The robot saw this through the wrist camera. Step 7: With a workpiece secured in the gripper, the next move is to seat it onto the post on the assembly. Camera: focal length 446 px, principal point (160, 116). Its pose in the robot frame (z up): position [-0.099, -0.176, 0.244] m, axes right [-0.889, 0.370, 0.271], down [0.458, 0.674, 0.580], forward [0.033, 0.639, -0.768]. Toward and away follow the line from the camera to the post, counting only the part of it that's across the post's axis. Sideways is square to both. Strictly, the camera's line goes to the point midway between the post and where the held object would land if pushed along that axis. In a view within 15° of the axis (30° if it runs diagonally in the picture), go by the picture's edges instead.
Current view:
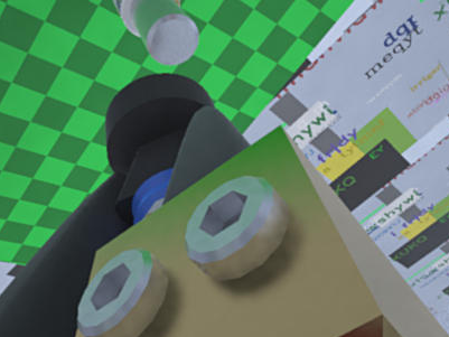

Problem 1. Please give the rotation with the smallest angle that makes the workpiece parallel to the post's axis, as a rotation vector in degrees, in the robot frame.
[1, -6, -1]

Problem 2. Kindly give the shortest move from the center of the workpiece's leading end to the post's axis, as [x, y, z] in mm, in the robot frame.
[-13.5, -3.3, -0.4]

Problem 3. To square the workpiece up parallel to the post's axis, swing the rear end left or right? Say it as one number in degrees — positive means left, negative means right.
-6

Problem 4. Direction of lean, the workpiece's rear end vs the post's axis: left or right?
Left

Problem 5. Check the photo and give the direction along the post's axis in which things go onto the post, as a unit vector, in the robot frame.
[0.00, 0.13, -0.99]

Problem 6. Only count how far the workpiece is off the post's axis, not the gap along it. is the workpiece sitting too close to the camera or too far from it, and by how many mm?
too far from the camera, 2.7 mm

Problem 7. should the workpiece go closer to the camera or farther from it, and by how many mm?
closer to the camera, 2.7 mm

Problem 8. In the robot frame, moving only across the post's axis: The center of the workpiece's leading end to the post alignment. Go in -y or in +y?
-y

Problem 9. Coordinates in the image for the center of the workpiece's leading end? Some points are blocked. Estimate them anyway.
(160, 121)

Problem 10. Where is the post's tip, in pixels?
(174, 41)

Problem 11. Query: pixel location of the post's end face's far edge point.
(183, 59)

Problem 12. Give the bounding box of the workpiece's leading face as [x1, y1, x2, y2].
[105, 72, 214, 163]

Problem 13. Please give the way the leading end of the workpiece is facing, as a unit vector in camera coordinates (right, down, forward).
[-0.13, -0.56, 0.82]

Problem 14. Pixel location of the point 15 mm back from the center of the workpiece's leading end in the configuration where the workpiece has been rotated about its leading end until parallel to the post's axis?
(176, 155)

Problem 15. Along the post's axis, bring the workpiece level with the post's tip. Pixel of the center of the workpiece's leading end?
(138, 71)
